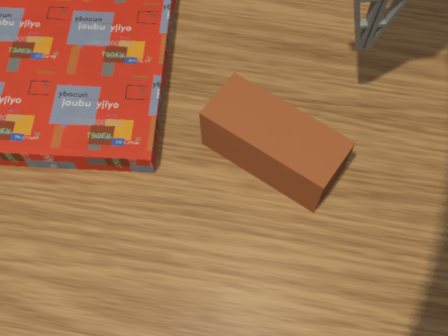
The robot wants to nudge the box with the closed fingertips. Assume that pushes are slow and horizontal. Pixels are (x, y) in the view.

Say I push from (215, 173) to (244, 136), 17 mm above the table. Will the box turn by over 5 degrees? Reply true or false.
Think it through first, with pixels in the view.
In the view, it goes mostly up.
The center of mass is at (274, 143). Projected to the push's height, it's at (273, 147).
The push's line passes left of the center of mass.
Pushing up, left of the center of mass, turns it clockwise.
Answer: true
